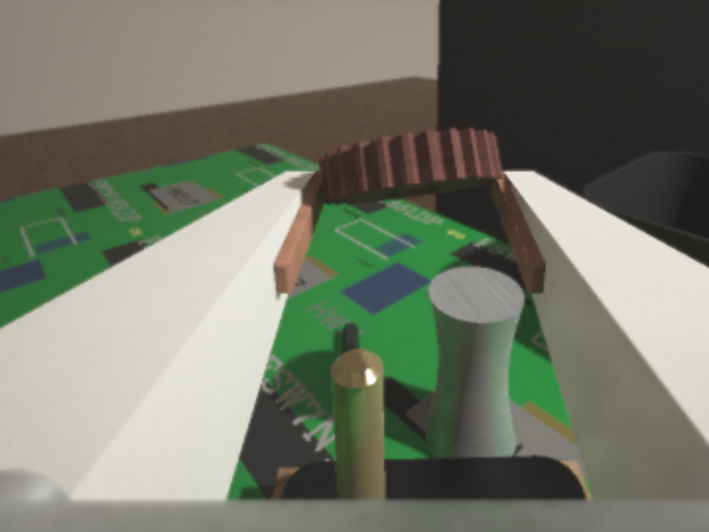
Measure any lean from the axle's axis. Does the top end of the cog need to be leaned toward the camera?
Yes
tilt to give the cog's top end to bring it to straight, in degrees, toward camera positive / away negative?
+27°
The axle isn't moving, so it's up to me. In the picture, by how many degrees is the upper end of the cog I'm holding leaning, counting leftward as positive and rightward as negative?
6°
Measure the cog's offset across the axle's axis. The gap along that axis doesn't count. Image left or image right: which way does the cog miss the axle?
Image right
